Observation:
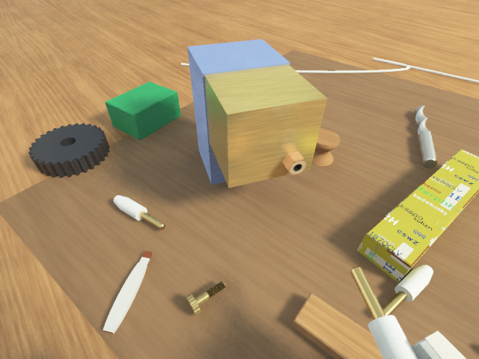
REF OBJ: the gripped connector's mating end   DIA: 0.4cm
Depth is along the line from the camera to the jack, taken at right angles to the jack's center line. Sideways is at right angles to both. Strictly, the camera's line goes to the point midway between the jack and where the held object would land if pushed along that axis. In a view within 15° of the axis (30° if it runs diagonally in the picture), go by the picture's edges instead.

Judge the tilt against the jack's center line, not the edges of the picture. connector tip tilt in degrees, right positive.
8
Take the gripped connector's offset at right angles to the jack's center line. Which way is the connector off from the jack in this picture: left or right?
left
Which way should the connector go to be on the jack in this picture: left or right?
right
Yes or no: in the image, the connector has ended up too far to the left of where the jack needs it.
Yes
